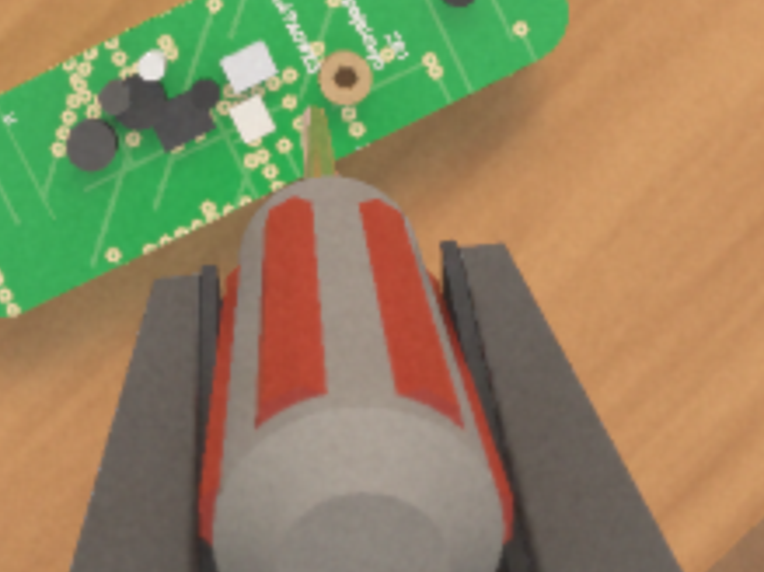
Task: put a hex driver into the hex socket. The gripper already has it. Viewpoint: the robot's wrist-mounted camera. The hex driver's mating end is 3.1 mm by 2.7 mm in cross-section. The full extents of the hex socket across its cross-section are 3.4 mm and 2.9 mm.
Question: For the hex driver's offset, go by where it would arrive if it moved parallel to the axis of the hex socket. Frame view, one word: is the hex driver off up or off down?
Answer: down
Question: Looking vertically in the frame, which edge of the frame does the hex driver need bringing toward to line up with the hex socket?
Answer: The top edge
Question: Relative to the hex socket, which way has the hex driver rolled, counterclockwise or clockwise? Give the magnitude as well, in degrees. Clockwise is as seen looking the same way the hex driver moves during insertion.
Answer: Hard to tell from this view: somewhere between 33° clockwise and 2° counterclockwise. I'd look again from closer, or from another side.
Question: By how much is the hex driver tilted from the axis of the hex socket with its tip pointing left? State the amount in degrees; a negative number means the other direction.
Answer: -1
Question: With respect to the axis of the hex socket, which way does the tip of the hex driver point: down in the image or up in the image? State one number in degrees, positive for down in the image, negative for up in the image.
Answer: -5
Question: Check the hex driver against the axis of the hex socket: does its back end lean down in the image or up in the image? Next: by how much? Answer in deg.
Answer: down, 5°
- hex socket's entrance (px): (345, 78)
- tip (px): (314, 118)
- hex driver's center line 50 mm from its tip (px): (326, 239)
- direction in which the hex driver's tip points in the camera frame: [-0.05, -0.18, 0.98]
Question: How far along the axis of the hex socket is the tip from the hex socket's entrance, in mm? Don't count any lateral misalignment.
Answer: Unclear when looking along the axis: roughly 11 to 31 mm. A look from the side would settle it.
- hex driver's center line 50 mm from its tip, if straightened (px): (342, 186)
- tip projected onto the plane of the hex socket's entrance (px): (306, 99)
